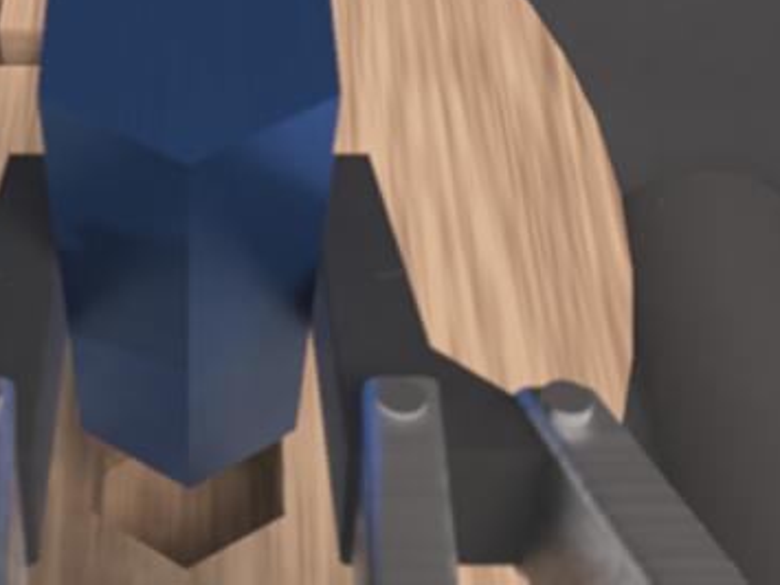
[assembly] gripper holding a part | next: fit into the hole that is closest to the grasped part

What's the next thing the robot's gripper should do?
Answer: It's lined up and straight, so push it straight in.
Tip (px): (188, 373)
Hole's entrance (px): (188, 459)
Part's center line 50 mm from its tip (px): (188, 148)
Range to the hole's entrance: 20.8 cm
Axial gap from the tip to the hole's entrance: 27.1 mm
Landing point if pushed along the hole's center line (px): (188, 460)
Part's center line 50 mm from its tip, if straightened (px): (188, 148)
